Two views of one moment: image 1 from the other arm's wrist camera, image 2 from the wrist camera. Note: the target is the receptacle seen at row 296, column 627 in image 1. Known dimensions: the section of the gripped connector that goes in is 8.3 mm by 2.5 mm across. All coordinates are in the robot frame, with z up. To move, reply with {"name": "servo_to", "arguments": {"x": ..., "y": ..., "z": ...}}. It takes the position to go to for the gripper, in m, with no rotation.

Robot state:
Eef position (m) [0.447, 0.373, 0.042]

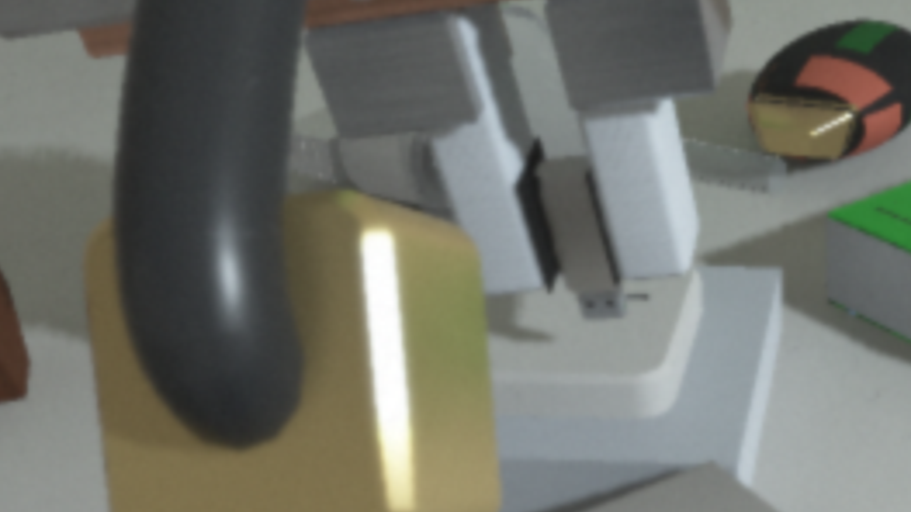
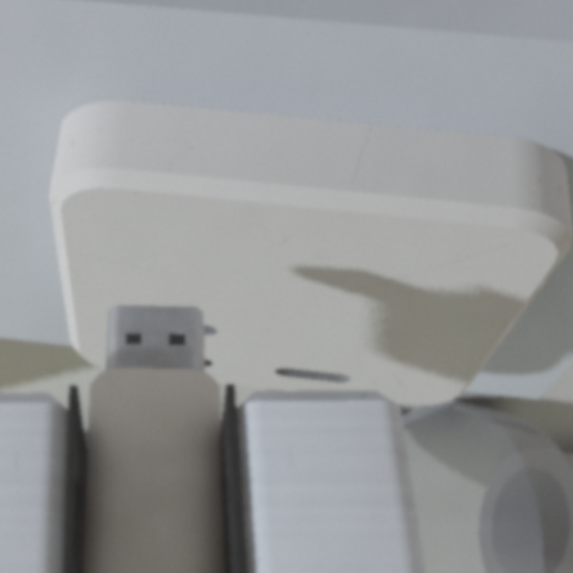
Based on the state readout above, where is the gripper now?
[0.447, 0.373, 0.042]
